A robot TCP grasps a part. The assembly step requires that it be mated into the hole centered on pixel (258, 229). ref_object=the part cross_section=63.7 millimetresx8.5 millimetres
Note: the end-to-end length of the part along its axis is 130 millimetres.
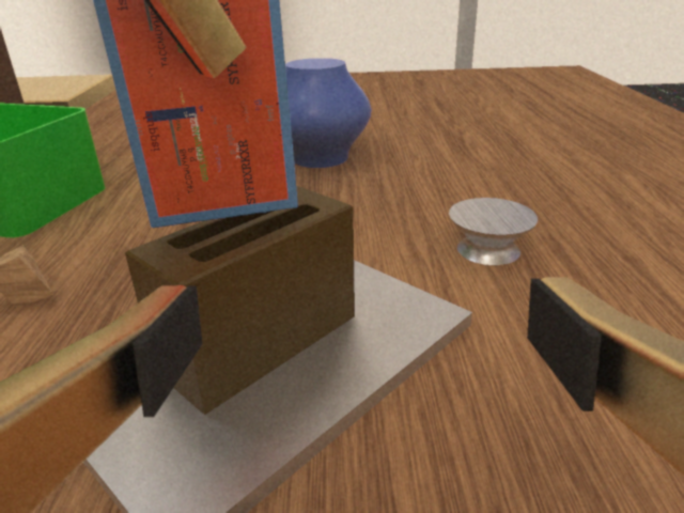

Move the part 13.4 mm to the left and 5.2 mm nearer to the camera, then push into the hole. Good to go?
No. That move goes the wrong way. Swing the part's upper end 2 degrees further from the camera, pivoting on its tip. Roll it 33 degrees anticlockwise, as seen from its upper end. Shift the part 13.4 mm to the right and 5.2 mm nearer to the camera. Then push it straight in.

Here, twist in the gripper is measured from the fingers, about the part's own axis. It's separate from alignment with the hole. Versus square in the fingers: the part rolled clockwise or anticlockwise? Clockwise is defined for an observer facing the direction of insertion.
clockwise

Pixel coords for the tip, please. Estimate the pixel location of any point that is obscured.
(226, 213)

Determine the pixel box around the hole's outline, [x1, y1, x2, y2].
[186, 202, 322, 262]

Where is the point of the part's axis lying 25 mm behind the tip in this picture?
(217, 160)

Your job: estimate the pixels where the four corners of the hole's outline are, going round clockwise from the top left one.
(186, 253), (304, 202), (322, 209), (202, 262)

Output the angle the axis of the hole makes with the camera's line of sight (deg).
64

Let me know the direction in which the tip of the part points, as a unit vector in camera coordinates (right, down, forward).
[0.04, 0.85, 0.53]

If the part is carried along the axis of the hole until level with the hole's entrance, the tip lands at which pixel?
(228, 228)

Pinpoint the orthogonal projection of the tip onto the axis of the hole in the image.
(257, 215)

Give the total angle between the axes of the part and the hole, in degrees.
3
